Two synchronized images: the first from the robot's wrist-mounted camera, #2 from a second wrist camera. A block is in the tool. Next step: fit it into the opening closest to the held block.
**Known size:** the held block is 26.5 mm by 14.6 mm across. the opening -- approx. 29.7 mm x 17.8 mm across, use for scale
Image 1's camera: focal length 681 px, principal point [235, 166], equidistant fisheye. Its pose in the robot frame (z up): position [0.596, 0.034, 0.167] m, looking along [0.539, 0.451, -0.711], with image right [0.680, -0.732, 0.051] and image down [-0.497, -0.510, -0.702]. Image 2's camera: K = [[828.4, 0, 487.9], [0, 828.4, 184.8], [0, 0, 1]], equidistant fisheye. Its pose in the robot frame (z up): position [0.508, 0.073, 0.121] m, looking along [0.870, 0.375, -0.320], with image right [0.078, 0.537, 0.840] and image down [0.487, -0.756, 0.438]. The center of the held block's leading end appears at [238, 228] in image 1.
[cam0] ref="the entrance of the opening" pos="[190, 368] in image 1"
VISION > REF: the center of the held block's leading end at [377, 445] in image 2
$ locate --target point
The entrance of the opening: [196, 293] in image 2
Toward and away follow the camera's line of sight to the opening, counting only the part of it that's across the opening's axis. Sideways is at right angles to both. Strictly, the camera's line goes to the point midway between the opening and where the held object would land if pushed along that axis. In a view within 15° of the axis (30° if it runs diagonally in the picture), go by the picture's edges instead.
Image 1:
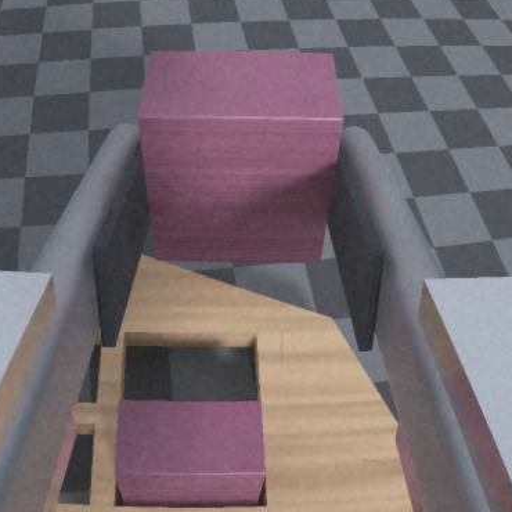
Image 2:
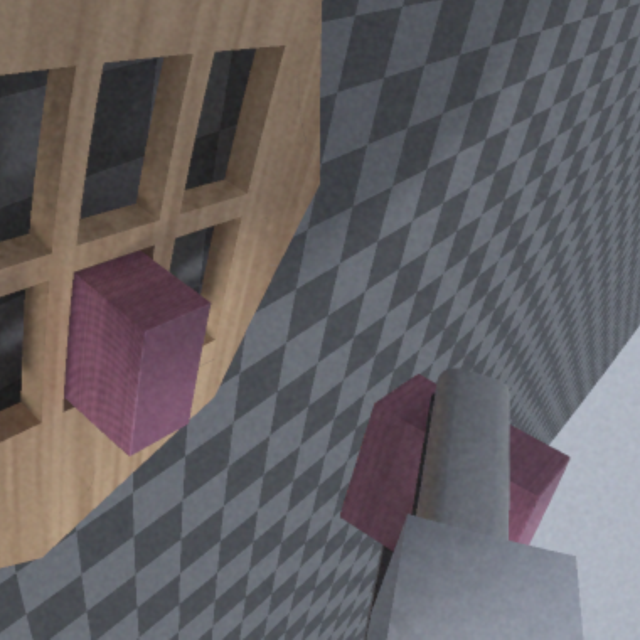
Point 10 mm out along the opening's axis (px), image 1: [190, 345]
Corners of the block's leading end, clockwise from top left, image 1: [164, 194], [314, 196], [320, 263], [156, 261]
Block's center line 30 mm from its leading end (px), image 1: [240, 88]
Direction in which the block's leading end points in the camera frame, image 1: [-0.01, 0.70, 0.71]
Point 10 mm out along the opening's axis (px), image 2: [233, 320]
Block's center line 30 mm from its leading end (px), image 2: [523, 530]
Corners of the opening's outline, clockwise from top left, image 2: [175, 238], [242, 216], [215, 339], [153, 369]
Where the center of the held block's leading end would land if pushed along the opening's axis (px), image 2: [202, 322]
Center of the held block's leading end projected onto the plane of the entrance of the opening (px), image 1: [227, 354]

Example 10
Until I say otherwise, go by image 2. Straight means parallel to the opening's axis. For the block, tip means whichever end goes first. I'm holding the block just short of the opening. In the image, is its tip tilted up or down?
Down

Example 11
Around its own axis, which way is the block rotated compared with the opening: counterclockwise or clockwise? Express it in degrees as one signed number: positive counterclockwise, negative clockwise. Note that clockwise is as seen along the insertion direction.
-3

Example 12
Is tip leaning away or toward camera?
away

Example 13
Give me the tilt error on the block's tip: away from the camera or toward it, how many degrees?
Away from the camera, 2°

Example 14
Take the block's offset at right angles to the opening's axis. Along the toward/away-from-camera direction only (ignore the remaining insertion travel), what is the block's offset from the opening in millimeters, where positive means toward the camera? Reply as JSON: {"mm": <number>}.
{"mm": -7.9}

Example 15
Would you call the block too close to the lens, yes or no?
No

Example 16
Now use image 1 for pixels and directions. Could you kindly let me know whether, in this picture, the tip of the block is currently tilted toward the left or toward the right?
The tip is tilted toward the right.

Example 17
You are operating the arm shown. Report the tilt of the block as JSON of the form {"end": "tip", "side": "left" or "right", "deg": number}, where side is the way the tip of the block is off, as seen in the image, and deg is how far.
{"end": "tip", "side": "right", "deg": 3}
